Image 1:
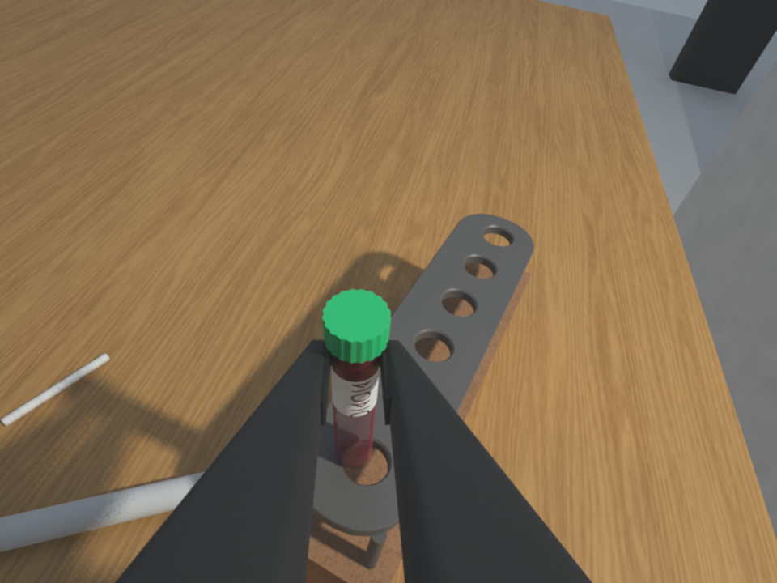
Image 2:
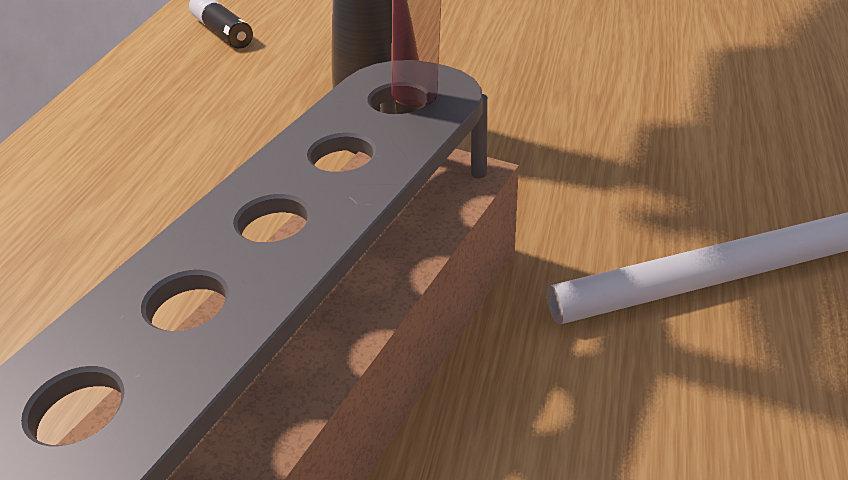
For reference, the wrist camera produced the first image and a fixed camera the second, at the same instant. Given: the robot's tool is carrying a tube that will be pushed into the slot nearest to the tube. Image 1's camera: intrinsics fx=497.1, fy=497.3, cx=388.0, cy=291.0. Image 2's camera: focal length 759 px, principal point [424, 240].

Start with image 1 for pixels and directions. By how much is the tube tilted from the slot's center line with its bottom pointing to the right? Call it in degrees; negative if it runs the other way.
4
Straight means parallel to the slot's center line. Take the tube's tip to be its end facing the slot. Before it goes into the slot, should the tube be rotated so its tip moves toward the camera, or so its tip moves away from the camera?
It should be rotated so its tip moves toward the camera.
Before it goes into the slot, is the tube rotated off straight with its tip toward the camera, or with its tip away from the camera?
It's rotated with its tip away from the camera.
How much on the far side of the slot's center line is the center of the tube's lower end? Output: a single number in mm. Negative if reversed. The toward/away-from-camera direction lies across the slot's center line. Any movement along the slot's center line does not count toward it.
1.9
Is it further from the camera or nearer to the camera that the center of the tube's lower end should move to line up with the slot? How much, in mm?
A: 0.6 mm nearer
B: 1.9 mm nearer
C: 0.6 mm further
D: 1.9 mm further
B
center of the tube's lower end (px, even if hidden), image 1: [353, 450]
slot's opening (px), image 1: [366, 460]
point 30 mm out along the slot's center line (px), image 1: [376, 414]
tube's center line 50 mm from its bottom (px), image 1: [355, 370]
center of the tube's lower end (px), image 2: [414, 97]
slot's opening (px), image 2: [398, 97]
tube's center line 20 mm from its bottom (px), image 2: [416, 28]
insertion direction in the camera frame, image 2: [0.04, 0.76, 0.65]
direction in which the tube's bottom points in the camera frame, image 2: [-0.03, 0.78, 0.62]
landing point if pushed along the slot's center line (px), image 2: [414, 101]
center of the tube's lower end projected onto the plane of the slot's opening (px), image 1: [352, 452]
